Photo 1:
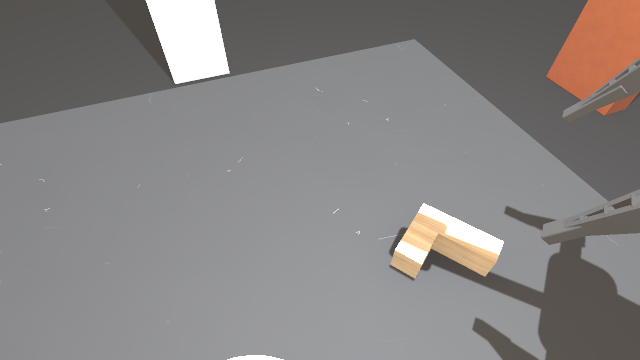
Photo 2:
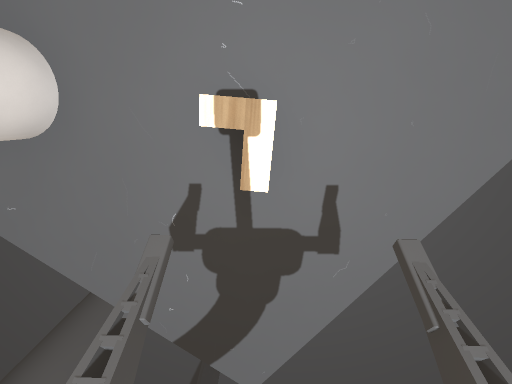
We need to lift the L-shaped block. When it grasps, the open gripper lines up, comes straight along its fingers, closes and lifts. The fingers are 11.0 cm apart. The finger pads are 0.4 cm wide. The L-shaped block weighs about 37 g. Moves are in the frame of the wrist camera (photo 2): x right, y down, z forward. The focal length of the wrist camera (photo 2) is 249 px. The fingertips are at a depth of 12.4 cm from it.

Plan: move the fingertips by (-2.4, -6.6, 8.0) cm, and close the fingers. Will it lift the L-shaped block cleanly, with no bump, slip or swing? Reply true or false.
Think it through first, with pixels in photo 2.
Open fingertips: (176, 140) and (310, 141)
Their height above the table: 1.6 cm
Way in: clear.
The fingers overlap it by 1.2 cm from their tips.
Width at the pads: 2.4 cm
Once gripped, the pads press on it about 5° from head-on.
Weight: about 37 g
Center of mass: (247, 135)
The pads can hold that.
Answer: true
